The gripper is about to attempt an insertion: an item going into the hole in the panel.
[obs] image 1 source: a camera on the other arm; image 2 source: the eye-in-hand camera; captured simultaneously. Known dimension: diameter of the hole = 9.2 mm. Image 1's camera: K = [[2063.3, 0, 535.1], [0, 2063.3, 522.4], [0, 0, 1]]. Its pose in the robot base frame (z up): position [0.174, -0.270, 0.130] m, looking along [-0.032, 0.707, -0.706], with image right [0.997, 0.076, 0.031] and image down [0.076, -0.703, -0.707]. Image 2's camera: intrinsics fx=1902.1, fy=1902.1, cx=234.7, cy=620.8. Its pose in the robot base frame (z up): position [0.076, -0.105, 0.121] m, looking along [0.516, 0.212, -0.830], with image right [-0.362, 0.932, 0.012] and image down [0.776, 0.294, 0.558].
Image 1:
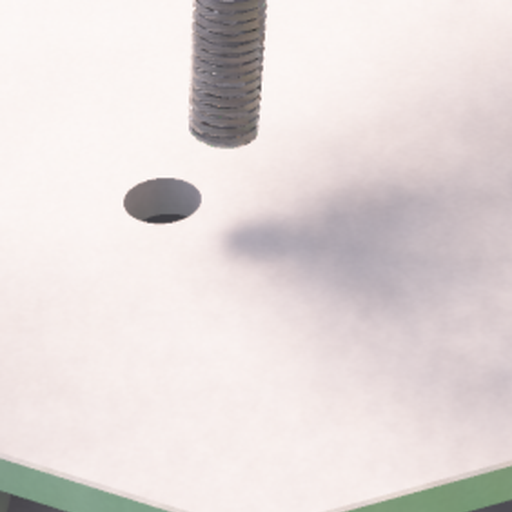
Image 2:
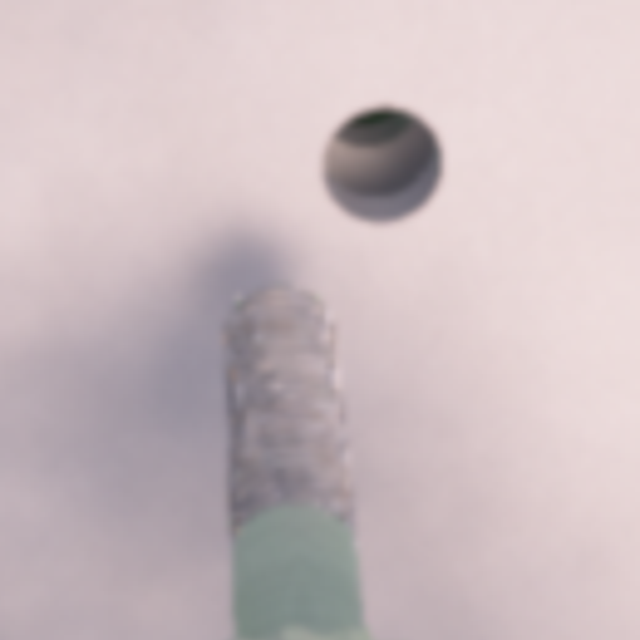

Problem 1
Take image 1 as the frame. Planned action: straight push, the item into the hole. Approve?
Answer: No. Tilt the item's rear end 7° left, pivoting on its tip. Shift the item 0.0077 m left and 0.0073 m to the far side. Then slide it straight in.
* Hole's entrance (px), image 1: (162, 200)
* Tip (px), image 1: (223, 130)
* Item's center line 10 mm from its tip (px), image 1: (227, 51)
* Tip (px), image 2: (279, 328)
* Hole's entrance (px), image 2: (382, 166)
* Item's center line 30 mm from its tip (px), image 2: (297, 601)
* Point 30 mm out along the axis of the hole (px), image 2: (419, 338)
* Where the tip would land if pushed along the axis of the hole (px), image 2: (273, 250)
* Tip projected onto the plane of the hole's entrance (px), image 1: (232, 232)
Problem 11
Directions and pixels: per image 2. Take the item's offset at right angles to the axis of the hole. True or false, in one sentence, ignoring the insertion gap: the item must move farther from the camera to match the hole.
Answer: False, it must not move farther from the camera.
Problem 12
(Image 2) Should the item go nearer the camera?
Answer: Yes
